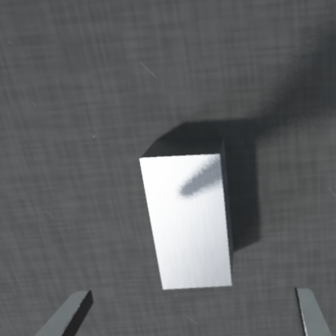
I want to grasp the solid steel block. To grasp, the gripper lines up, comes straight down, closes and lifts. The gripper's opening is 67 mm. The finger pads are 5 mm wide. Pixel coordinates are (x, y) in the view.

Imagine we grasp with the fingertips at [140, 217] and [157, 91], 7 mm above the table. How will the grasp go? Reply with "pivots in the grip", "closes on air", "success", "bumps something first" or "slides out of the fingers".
slides out of the fingers
